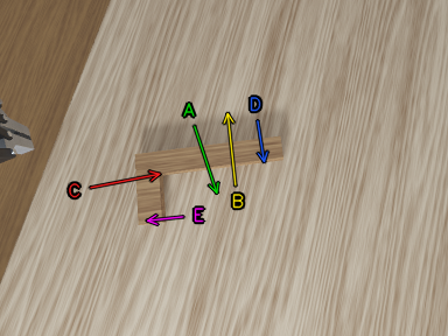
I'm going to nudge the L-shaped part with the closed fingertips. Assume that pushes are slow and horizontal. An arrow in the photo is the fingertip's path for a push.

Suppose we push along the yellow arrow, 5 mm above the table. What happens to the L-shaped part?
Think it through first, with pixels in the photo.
The push goes from (235, 185) to (227, 113).
In the photo, it goes mostly up.
The center of mass is at (196, 167).
The push's line passes right of the center of mass.
Pushing up, right of the center of mass, turns it counterclockwise.
Answer: It slides, and turns counterclockwise by about 45° (seen from above).
